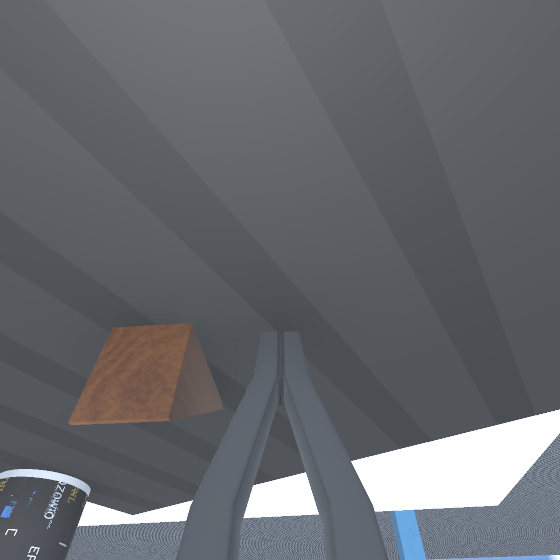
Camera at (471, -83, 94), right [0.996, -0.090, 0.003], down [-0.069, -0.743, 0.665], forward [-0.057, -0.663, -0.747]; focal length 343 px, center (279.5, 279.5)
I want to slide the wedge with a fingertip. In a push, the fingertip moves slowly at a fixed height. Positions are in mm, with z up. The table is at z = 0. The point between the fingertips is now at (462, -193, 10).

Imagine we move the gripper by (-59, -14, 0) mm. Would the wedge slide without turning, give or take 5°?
No.
